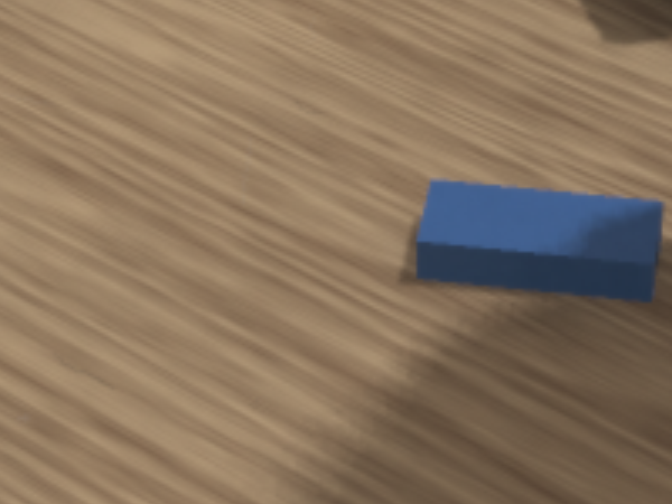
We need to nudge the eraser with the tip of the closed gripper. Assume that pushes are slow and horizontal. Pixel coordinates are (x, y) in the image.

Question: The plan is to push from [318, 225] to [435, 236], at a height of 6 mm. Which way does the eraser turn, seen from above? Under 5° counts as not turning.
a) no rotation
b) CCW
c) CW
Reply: a
